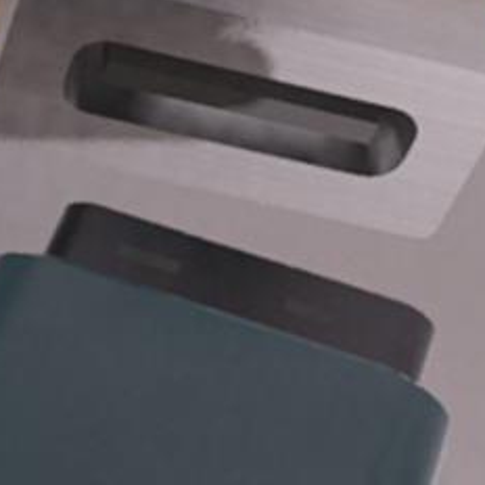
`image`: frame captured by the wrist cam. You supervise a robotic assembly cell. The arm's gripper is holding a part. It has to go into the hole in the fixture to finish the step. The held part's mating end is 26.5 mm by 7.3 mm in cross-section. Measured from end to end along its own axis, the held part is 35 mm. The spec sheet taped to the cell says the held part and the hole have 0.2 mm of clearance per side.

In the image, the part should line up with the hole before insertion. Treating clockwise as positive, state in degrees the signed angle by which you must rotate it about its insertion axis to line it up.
+15.0°
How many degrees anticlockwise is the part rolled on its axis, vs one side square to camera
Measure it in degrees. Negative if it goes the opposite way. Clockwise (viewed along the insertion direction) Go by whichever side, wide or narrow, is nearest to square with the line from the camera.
9.6
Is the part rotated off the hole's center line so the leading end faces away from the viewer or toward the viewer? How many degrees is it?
Toward, 8.6°
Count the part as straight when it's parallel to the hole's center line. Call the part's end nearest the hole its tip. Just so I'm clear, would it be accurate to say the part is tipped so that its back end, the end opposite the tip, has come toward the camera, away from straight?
No
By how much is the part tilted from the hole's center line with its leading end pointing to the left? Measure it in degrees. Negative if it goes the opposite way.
-19.7
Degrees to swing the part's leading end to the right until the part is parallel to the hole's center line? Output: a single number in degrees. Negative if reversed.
-19.7
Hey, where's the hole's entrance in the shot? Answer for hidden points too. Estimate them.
(240, 110)
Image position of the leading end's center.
(244, 277)
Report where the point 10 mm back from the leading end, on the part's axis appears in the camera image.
(194, 401)
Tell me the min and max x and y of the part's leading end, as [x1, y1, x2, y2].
[64, 200, 434, 357]
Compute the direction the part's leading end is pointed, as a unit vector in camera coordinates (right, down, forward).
[0.39, -0.71, 0.58]
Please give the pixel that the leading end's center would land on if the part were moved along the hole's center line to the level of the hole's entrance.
(240, 110)
